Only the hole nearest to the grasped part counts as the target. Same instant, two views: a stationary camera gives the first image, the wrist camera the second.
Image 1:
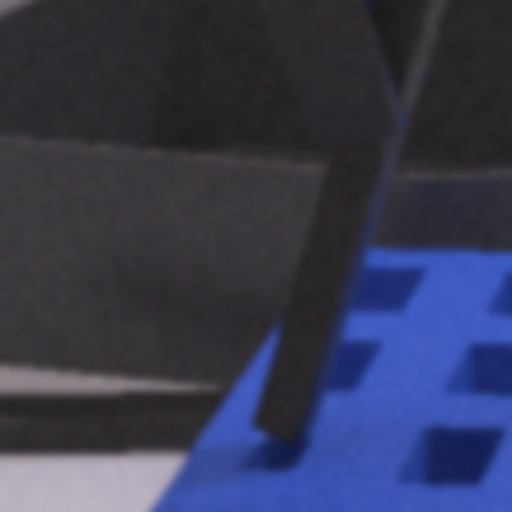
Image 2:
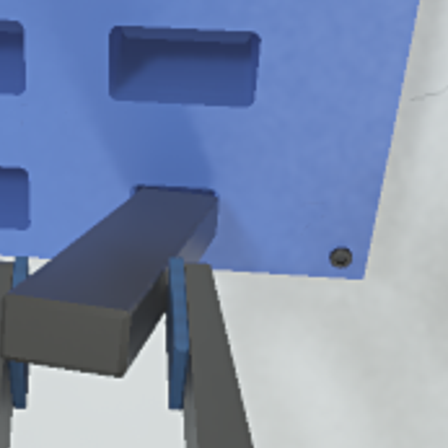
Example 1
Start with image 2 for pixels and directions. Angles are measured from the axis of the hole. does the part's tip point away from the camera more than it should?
yes
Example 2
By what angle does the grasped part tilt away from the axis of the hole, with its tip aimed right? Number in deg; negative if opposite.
9
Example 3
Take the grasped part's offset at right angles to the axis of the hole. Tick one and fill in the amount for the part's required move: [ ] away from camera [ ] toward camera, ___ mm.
Away from camera, 2.1 mm
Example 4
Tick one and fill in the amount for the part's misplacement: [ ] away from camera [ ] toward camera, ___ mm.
Toward camera, 2.1 mm
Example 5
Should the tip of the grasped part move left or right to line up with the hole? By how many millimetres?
left, 0.9 mm
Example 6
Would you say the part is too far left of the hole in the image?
No
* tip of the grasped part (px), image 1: [282, 428]
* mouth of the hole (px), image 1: [275, 451]
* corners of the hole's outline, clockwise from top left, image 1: [260, 433], [310, 434], [289, 469], [238, 468]
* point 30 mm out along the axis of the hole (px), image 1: [255, 284]
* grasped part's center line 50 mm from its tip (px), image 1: [365, 154]
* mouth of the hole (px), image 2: [173, 209]
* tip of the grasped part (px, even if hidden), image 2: [178, 212]
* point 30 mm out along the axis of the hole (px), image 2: [166, 296]
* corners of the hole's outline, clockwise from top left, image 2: [134, 187], [215, 192], [212, 229], [133, 224]
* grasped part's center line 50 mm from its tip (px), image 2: [122, 272]
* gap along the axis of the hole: 4.6 mm
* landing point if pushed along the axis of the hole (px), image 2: [179, 200]
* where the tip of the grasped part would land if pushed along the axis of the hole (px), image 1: [285, 453]
